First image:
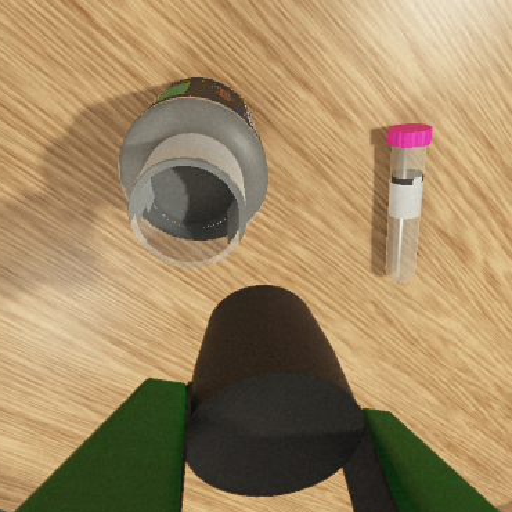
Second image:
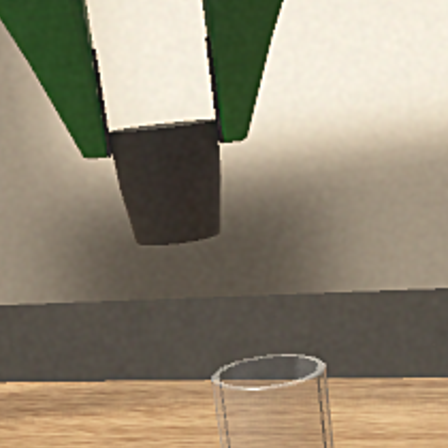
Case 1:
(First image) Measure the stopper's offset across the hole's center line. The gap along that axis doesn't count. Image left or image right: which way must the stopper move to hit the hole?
Image left
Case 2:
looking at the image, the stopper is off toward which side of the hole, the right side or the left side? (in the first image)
the right side
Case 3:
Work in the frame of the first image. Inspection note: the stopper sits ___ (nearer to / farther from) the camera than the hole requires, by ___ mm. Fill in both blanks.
Farther from, 10.2 mm
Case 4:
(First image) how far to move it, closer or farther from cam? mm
closer, 10.2 mm
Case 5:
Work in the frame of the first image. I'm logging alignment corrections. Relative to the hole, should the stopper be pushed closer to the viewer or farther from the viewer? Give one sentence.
It should be pushed closer to the viewer.
